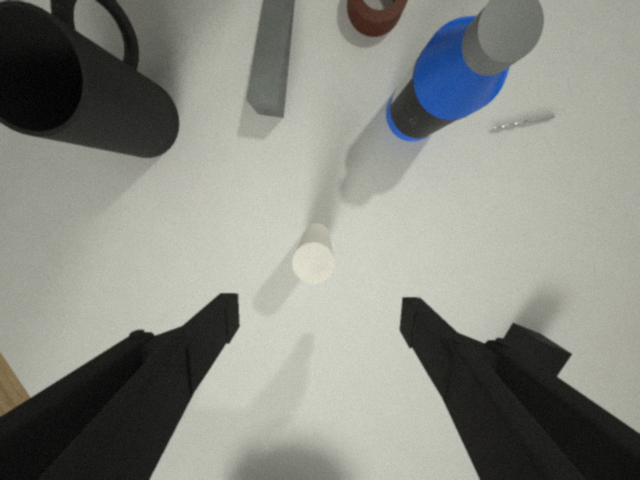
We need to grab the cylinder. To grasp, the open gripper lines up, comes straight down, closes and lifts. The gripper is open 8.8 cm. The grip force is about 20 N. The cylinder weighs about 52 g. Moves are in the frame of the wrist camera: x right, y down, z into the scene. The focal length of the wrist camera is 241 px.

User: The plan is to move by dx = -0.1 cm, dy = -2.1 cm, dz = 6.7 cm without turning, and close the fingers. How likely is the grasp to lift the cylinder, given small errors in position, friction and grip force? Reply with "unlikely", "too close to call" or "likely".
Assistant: too close to call

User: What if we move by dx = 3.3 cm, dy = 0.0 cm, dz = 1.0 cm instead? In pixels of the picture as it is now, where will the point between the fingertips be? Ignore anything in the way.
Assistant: (376, 306)

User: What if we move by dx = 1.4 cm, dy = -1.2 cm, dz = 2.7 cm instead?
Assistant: (340, 281)

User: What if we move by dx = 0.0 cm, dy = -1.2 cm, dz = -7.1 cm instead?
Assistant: (319, 349)

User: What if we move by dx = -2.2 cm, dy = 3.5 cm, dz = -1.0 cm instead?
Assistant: (276, 386)

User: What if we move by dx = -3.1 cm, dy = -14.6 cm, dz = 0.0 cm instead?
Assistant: (263, 44)

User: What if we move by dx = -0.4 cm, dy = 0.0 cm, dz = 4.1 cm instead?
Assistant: (314, 294)

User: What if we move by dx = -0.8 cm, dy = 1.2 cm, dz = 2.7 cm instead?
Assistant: (307, 318)

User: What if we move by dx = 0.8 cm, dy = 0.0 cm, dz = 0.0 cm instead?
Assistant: (334, 312)
